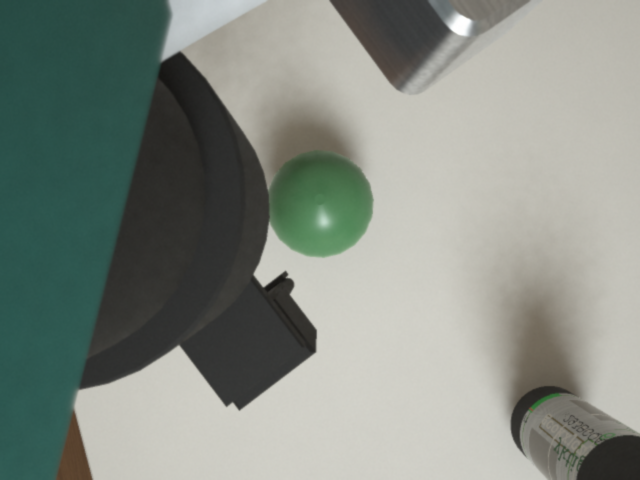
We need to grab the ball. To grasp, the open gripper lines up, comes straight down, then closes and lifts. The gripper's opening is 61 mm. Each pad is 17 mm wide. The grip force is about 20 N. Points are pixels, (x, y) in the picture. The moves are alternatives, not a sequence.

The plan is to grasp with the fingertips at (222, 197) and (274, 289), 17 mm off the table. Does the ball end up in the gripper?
No.

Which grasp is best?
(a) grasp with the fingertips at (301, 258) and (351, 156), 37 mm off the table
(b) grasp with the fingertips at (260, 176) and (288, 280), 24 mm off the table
(a)
